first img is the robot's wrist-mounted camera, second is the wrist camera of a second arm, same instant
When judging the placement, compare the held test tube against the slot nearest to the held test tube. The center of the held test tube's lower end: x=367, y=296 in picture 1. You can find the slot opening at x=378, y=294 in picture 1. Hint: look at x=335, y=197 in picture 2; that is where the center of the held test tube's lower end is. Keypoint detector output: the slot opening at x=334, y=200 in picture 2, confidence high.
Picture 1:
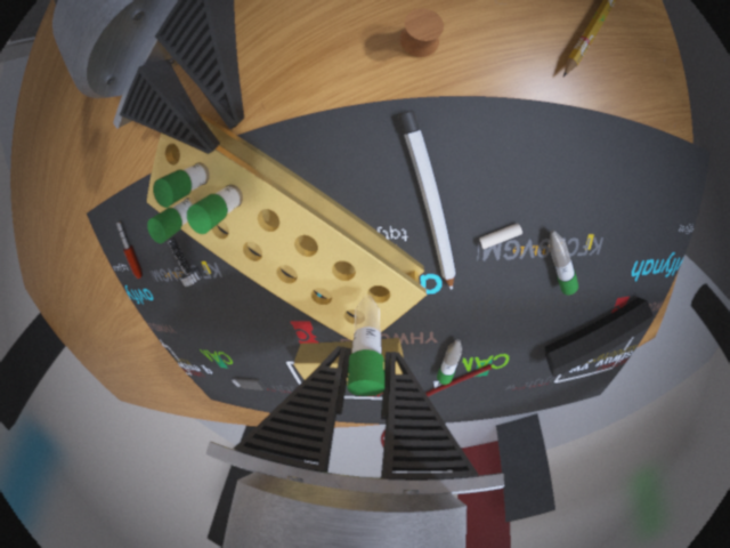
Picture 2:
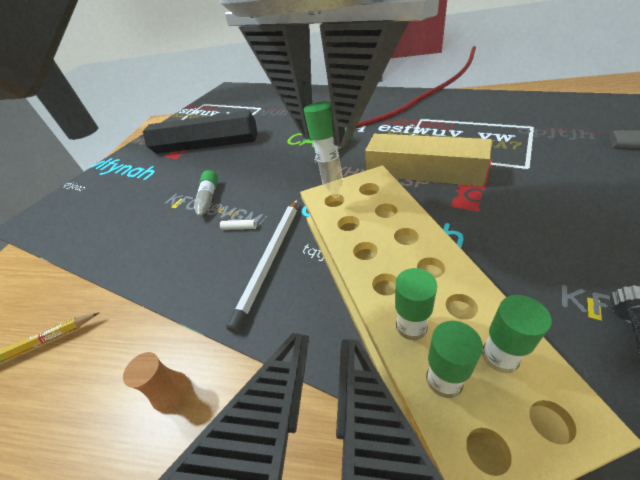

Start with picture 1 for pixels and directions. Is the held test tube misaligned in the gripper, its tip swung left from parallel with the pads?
Yes
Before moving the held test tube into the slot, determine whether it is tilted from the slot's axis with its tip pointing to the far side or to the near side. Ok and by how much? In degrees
Near side, 2 deg
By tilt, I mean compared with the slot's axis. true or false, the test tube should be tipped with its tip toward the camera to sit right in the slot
false
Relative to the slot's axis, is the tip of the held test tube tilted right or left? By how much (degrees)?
Left, 6 deg
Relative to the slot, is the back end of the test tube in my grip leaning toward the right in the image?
Yes
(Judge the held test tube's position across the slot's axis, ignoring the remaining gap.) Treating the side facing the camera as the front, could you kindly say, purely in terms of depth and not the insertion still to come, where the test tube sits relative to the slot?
In front of it
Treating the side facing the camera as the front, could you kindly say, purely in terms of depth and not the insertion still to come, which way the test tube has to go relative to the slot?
Toward the back
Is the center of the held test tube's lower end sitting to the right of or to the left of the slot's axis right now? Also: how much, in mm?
Left, 6.1 mm
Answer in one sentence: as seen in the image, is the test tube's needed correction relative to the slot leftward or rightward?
Its needed correction is rightward.
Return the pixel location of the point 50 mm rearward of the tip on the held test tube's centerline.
x=366, y=376
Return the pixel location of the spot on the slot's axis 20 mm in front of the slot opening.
x=376, y=318
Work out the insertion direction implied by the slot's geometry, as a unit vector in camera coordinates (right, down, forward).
[0.12, -0.56, 0.82]
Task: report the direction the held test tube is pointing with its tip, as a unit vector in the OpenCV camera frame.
[0.02, -0.61, 0.79]
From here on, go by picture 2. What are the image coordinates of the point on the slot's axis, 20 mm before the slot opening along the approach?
x=330, y=175
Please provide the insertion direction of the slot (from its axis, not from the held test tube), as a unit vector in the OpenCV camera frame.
[0.15, 0.70, 0.70]
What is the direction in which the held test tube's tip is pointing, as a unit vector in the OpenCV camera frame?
[0.20, 0.75, 0.63]
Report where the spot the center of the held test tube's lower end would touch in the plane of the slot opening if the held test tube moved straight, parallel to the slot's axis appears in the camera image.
x=337, y=207
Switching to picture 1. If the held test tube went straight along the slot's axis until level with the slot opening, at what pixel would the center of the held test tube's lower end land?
x=369, y=286
